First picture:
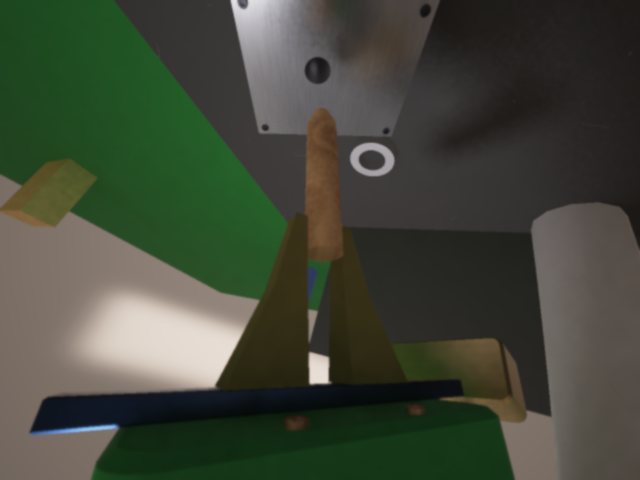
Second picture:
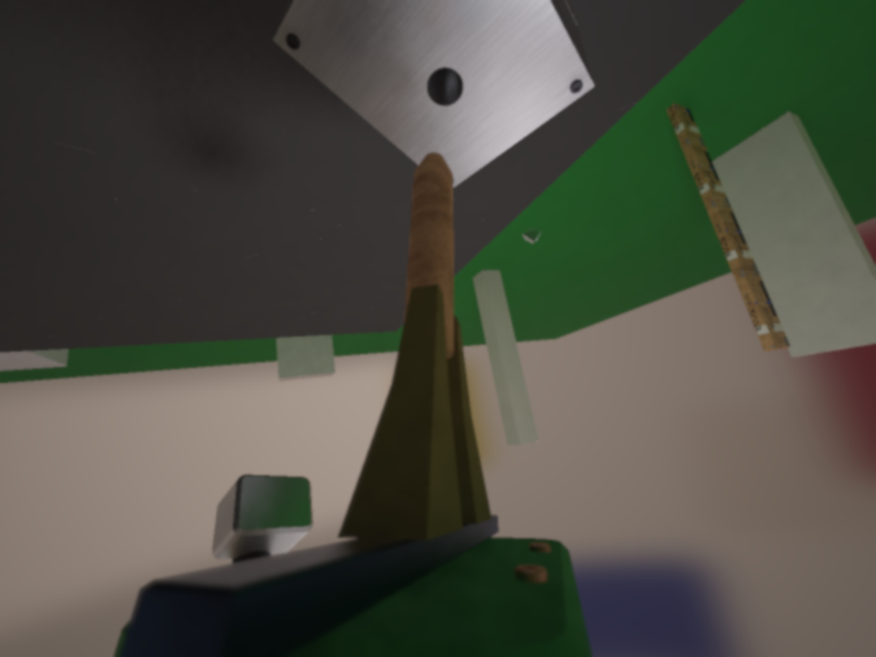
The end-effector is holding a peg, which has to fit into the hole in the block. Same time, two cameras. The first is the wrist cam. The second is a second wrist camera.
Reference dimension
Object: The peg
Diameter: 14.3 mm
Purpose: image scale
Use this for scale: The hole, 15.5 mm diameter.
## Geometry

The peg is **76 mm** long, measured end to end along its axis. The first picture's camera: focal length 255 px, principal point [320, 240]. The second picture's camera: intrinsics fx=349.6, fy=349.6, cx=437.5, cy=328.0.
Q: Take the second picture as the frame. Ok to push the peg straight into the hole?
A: Not yet. Shift the peg 3.7 mm right and 1.4 mm towards the camera. Then push it straight in.
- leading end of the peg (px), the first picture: [321, 115]
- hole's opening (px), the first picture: [317, 71]
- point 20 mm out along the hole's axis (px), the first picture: [317, 92]
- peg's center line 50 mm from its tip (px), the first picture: [322, 196]
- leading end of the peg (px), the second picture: [433, 161]
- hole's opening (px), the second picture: [445, 87]
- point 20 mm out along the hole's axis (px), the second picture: [444, 118]
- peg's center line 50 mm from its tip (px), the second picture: [430, 274]
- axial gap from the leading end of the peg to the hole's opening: 43.2 mm
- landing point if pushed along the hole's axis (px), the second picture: [436, 90]
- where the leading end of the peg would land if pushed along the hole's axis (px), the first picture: [320, 64]
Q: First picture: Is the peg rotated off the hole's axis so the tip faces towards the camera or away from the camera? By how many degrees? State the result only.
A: 0°
